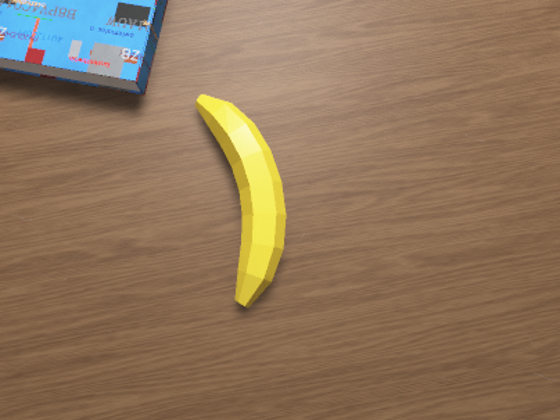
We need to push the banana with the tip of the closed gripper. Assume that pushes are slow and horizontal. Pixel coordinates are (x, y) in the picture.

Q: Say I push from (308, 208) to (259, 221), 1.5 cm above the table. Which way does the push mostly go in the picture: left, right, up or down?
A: left

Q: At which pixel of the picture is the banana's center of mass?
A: (250, 188)

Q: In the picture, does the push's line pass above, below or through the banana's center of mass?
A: Below it

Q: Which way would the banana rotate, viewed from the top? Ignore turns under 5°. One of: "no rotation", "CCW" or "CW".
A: CW
